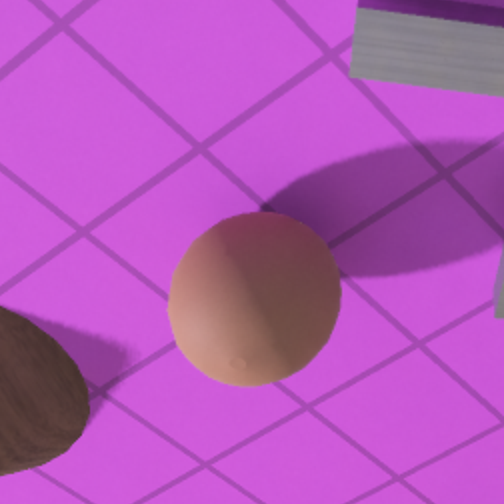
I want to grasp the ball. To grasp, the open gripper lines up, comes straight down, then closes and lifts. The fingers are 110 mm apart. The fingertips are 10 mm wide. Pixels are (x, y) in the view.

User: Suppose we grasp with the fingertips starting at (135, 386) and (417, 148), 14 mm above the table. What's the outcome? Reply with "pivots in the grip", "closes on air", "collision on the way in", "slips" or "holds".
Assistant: holds
